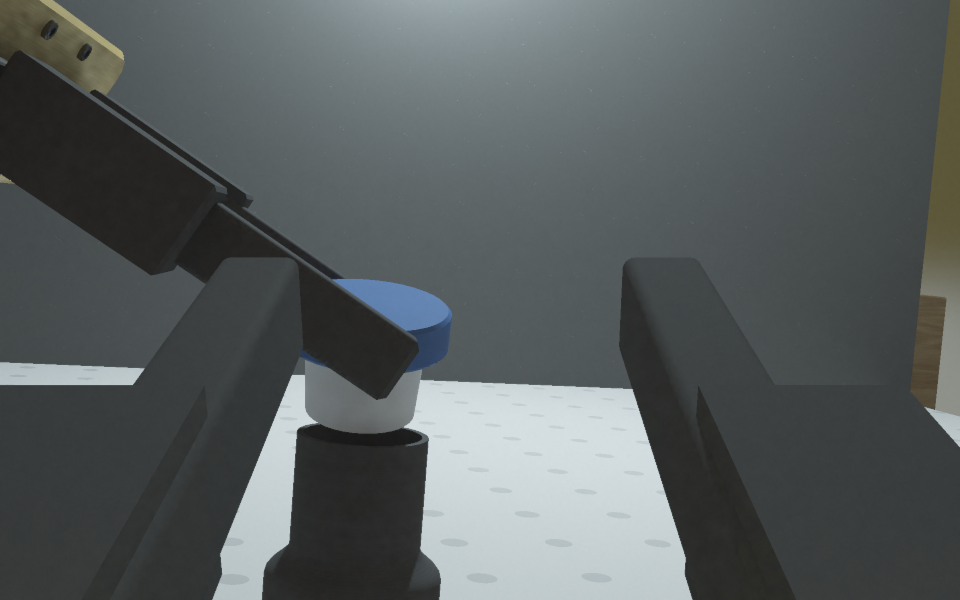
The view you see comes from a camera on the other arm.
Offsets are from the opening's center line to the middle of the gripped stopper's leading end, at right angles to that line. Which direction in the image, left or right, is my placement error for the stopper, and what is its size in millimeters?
Left, 1.4 mm

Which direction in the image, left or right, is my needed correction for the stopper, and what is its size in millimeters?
Right, 1.4 mm

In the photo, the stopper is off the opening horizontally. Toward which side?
The left side

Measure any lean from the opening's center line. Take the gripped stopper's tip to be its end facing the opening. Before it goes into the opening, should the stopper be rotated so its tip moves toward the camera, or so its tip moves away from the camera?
It should be rotated so its tip moves toward the camera.

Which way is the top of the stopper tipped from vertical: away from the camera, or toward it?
toward

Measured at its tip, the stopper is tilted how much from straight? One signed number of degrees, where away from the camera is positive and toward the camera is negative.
+14.6°
